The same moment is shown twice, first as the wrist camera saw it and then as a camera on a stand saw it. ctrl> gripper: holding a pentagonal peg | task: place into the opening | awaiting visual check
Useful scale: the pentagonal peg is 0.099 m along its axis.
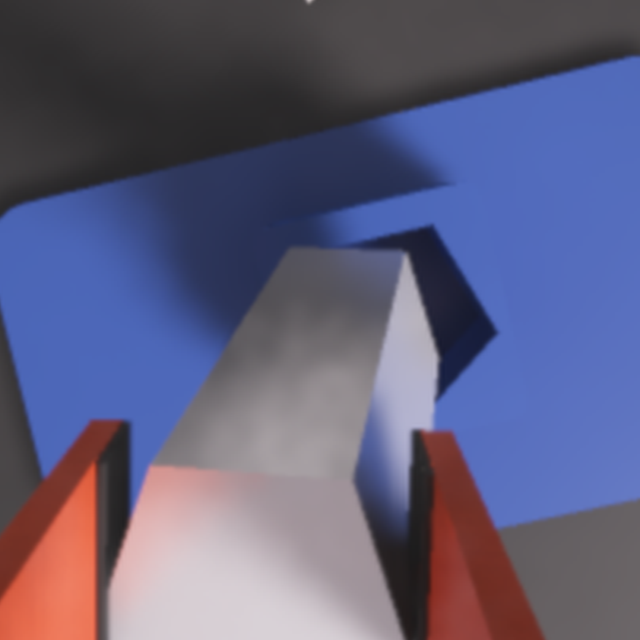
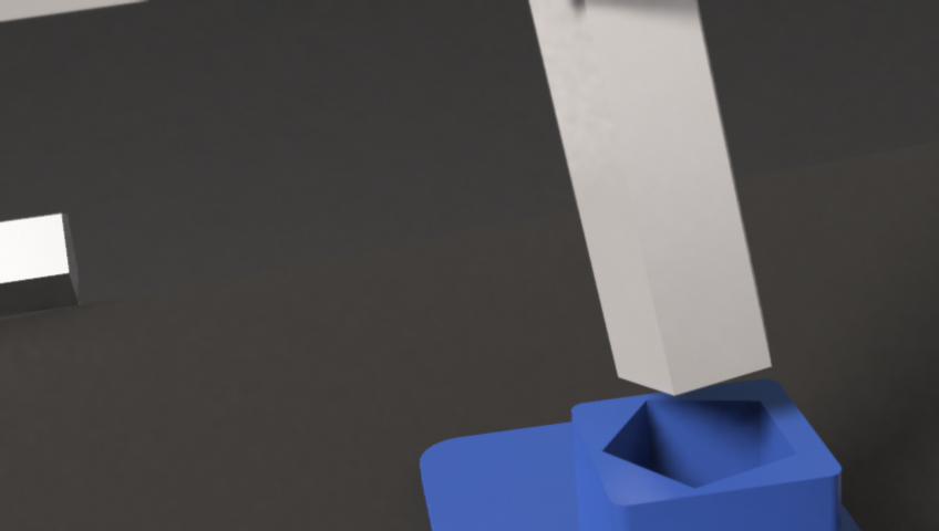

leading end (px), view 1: (345, 325)
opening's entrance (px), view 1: (390, 323)
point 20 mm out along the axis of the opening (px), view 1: (395, 336)
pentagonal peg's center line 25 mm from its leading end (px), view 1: (330, 369)
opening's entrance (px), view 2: (699, 437)
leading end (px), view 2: (700, 361)
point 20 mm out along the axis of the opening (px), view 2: (696, 347)
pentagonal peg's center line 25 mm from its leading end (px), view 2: (675, 246)
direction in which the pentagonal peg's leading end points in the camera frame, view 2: [0.24, 0.94, 0.24]
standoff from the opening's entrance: 13 mm
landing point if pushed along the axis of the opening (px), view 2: (702, 417)
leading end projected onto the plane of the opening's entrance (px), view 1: (345, 317)
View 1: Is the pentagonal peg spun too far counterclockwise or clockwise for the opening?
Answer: Clockwise
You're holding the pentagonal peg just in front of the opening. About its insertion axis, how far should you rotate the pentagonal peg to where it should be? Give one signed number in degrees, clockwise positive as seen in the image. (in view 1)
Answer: -15°
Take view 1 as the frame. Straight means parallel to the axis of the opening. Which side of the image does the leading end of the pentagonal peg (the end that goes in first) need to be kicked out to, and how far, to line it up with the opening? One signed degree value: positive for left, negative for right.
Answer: 6°
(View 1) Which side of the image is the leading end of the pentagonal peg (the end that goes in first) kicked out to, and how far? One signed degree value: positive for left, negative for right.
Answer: -6°
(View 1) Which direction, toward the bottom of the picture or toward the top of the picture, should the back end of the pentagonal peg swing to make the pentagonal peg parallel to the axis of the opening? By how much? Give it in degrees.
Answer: up, 10 deg
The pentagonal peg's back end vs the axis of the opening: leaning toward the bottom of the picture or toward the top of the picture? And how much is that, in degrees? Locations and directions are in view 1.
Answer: down, 10 deg
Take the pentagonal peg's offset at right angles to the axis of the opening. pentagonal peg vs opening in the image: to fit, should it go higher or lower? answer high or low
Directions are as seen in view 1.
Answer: low
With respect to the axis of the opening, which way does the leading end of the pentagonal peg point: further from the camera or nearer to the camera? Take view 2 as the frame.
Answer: nearer
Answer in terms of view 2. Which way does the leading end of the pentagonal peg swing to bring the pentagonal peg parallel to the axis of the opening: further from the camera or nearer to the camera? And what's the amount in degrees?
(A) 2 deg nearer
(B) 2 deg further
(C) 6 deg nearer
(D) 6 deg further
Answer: D
